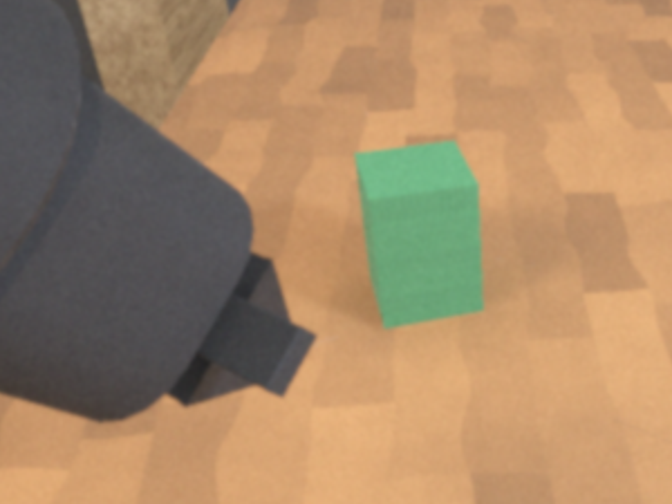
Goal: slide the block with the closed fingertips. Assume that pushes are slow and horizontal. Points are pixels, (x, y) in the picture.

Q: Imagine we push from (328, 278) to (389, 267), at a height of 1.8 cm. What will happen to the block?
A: It slides along with almost no turn.
